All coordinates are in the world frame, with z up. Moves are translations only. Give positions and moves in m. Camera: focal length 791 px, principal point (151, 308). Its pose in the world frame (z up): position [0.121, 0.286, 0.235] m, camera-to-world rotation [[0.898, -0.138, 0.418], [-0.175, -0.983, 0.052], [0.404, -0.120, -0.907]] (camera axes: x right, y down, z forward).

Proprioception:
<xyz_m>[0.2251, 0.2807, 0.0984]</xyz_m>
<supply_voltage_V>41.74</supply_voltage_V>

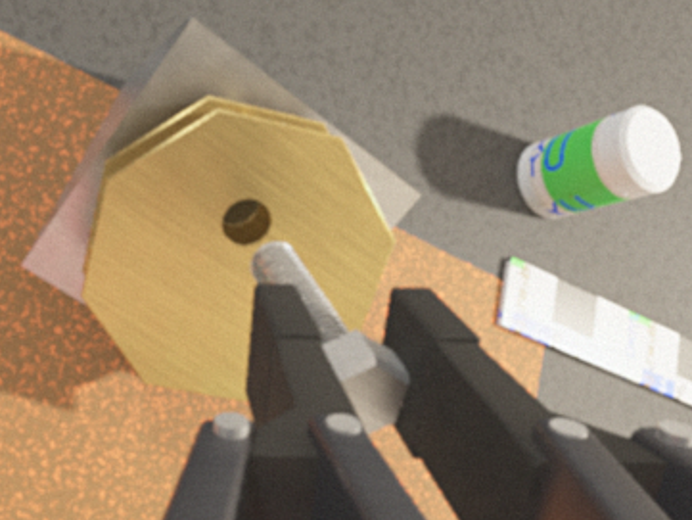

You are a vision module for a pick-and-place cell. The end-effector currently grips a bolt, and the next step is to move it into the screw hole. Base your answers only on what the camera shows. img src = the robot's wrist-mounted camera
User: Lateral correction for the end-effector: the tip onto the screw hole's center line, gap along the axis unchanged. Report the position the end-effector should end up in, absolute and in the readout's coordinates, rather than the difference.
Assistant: [0.2213, 0.2855, 0.0994]
